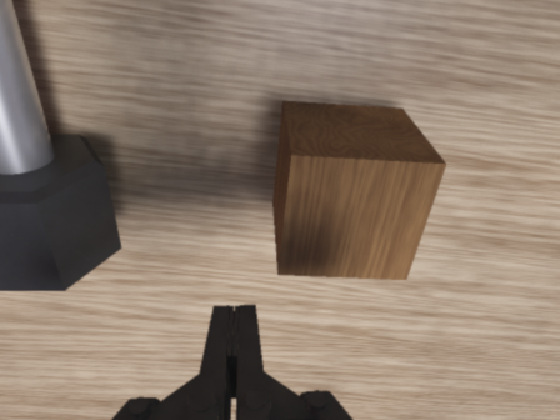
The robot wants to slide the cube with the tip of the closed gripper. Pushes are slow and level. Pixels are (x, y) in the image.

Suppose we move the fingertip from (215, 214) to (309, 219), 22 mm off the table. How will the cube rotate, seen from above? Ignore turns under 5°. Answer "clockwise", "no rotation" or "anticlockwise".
anticlockwise
